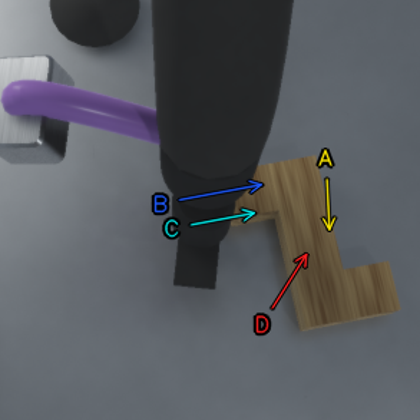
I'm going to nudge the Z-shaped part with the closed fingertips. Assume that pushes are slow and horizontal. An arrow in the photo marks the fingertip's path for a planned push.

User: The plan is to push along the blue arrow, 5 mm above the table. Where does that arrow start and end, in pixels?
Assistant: From (179, 199) to (261, 184)

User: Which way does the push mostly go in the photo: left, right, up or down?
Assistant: right

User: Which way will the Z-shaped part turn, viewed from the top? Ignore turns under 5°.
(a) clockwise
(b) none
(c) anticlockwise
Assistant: a
